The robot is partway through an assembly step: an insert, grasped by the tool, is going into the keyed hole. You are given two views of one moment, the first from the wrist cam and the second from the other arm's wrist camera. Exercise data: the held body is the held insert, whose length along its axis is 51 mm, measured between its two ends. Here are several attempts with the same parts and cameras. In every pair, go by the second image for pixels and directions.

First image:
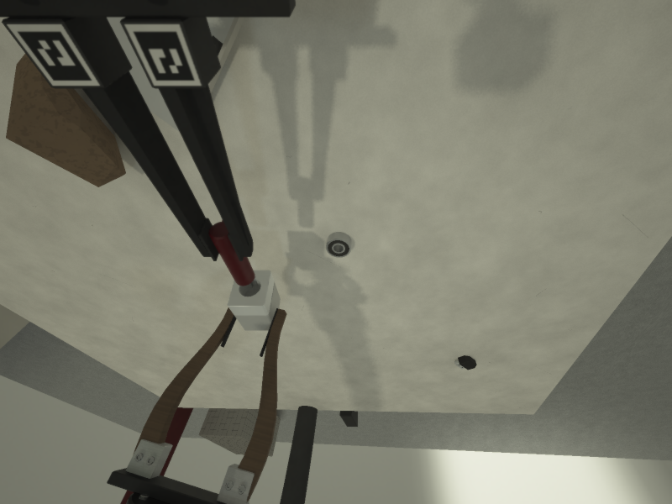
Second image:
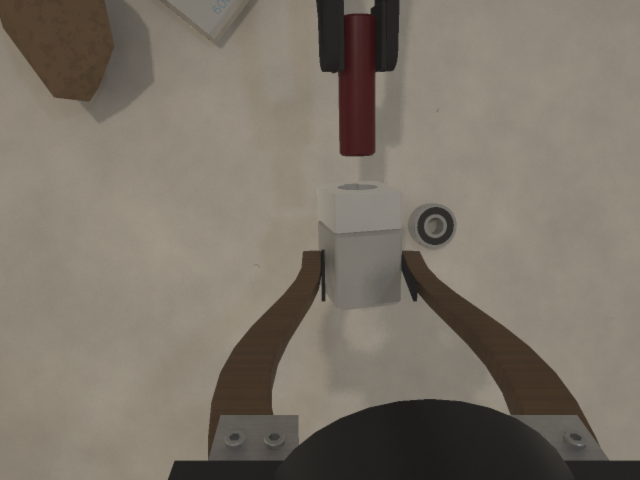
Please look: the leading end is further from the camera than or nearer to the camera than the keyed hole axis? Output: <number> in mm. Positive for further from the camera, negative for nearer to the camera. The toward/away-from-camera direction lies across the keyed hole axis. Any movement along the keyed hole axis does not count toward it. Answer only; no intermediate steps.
0.0
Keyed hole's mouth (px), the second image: [357, 187]

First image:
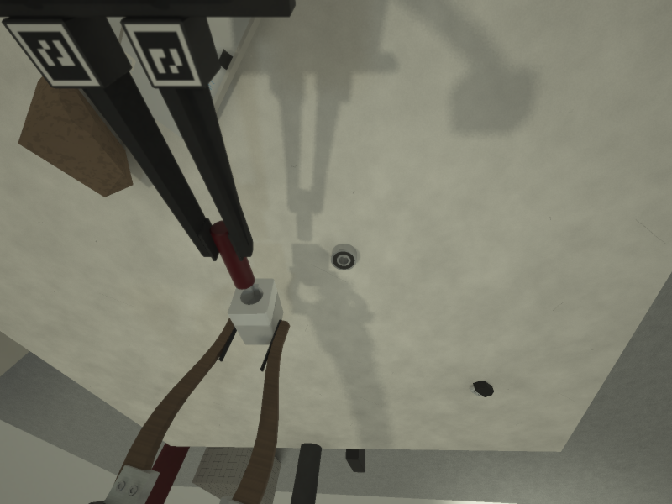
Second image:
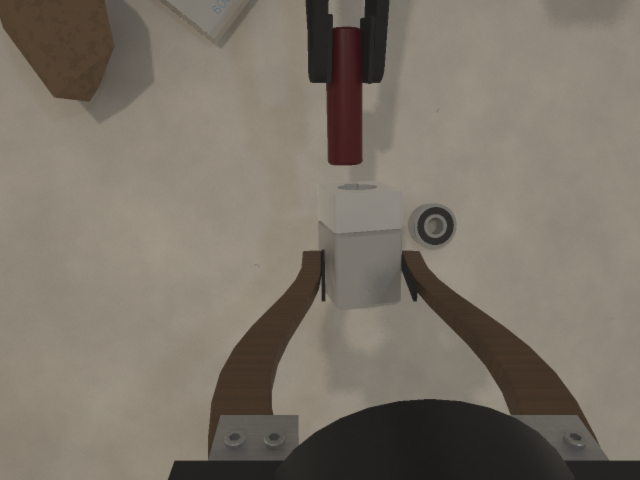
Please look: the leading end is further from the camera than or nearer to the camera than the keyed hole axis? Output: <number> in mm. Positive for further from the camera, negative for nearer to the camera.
3.5
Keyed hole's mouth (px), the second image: [357, 187]
